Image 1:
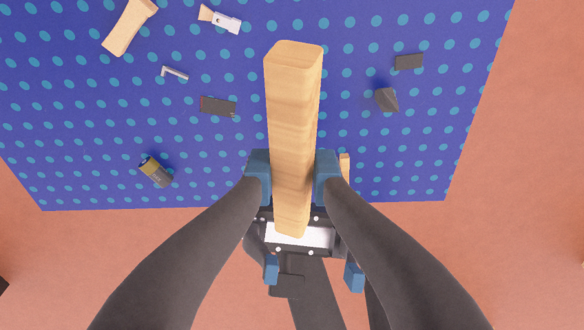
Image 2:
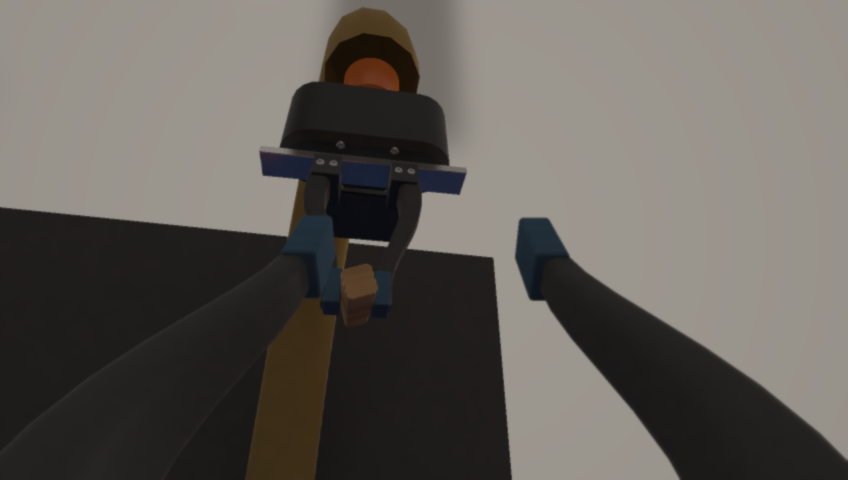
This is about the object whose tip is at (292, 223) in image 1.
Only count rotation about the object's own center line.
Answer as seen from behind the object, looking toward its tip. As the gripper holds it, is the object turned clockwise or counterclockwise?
clockwise
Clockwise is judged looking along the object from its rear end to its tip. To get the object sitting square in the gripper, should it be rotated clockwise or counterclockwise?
counterclockwise
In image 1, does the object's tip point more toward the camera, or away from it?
away
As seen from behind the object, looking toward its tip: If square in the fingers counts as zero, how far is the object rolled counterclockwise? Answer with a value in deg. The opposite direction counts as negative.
-19
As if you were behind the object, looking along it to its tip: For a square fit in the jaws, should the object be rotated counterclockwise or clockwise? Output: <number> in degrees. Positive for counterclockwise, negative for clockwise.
19
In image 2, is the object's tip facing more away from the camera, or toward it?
toward
